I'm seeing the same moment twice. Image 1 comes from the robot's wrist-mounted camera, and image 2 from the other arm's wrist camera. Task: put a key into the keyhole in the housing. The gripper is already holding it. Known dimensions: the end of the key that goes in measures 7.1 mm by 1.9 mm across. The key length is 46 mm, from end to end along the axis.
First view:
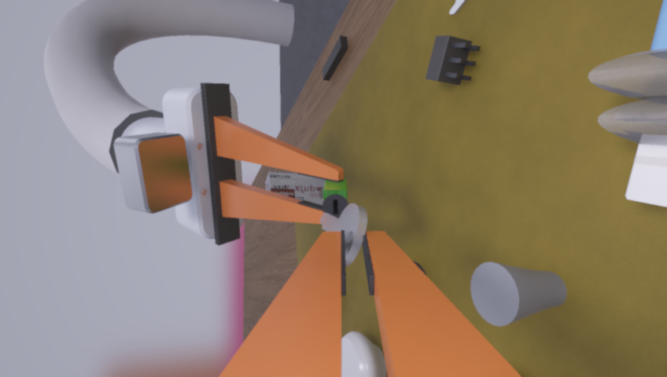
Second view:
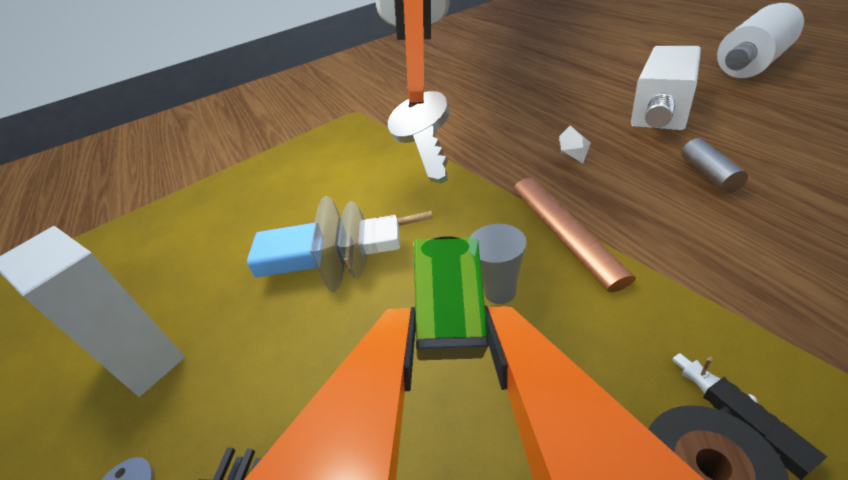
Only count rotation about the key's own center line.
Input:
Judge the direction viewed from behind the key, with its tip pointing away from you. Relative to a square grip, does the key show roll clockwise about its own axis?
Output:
yes

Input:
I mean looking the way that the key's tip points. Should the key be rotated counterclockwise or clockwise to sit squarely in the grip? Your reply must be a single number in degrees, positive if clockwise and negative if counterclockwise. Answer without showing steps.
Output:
-20.6

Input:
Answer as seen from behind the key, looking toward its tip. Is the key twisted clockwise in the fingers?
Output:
yes
